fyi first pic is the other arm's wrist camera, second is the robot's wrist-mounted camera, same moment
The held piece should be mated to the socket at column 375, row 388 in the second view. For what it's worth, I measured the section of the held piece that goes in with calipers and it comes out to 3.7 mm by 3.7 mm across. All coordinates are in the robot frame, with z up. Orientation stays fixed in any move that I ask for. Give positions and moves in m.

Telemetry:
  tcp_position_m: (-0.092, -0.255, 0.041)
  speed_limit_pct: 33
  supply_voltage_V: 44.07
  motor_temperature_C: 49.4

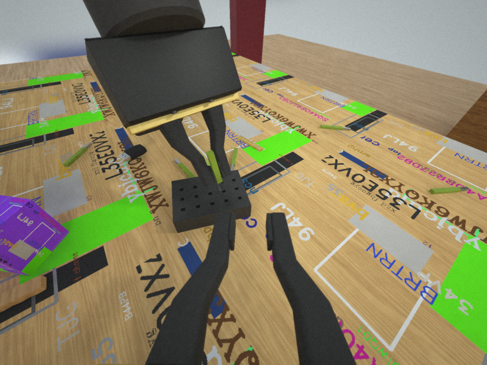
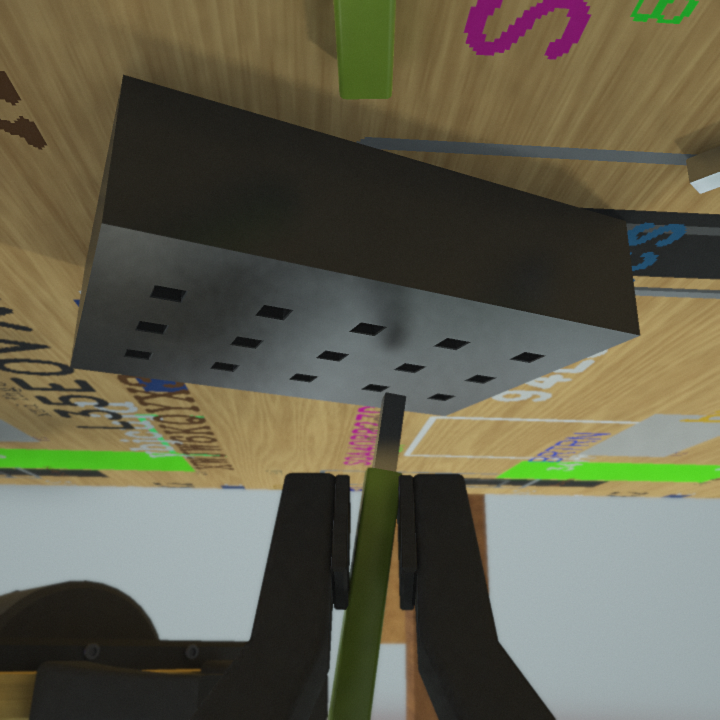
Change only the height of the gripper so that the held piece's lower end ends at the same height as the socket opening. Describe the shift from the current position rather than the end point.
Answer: (0.000, 0.000, -0.005)
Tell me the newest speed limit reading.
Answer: 33%
